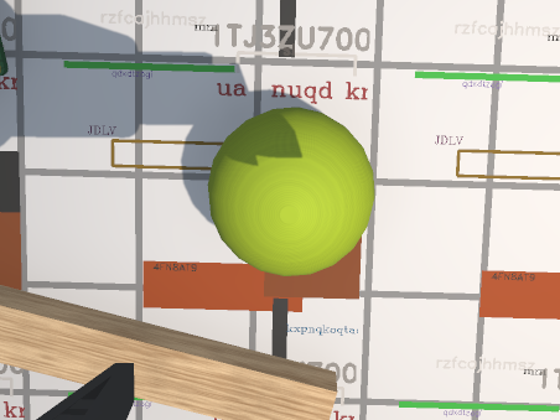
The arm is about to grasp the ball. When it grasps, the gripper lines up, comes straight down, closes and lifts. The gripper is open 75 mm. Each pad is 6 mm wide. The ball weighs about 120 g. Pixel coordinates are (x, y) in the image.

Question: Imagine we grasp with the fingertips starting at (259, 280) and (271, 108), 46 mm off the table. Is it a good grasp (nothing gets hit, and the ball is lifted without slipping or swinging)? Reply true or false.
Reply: true
